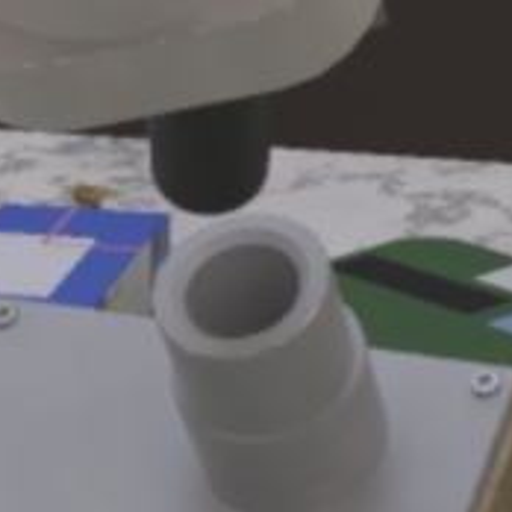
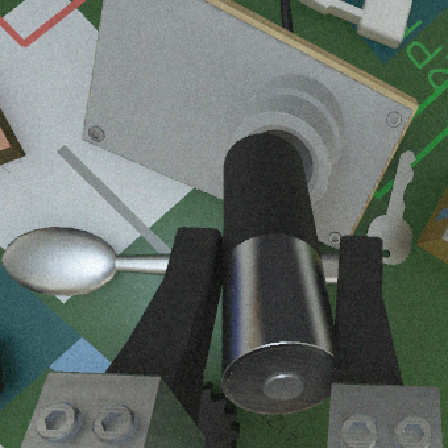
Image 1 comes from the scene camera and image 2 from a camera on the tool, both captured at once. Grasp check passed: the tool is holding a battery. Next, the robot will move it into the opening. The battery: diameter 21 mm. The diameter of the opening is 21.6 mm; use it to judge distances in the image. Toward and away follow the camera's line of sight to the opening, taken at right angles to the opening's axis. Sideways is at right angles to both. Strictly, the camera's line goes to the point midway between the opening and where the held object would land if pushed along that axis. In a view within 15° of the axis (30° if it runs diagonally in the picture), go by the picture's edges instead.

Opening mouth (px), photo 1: (239, 283)
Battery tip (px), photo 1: (210, 164)
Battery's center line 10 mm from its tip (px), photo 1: (209, 134)
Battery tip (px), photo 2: (264, 170)
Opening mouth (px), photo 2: (278, 167)
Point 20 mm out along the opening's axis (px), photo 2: (267, 190)
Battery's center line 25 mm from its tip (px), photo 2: (269, 226)
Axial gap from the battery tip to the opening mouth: 2.42 cm
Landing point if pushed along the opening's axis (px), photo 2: (278, 143)
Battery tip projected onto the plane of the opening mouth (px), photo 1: (239, 251)
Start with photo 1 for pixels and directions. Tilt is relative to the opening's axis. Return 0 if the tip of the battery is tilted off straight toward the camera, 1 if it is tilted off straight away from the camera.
1
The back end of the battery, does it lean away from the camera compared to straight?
No
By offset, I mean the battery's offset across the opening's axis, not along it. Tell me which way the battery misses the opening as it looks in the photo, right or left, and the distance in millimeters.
Right, 1.9 millimeters
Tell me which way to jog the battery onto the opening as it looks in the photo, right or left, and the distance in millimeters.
Left, 1.9 millimeters
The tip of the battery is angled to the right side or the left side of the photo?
It is angled to the left side.
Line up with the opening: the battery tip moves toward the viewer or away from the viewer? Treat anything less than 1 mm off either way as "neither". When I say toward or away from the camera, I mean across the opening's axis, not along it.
Toward
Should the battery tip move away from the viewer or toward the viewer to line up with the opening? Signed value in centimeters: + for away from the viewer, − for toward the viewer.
-0.72
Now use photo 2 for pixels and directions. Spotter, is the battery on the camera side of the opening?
Yes
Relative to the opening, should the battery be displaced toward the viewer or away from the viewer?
Away from the viewer
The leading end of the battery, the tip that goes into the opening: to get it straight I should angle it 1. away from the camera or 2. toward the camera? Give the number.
1
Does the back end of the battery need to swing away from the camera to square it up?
No
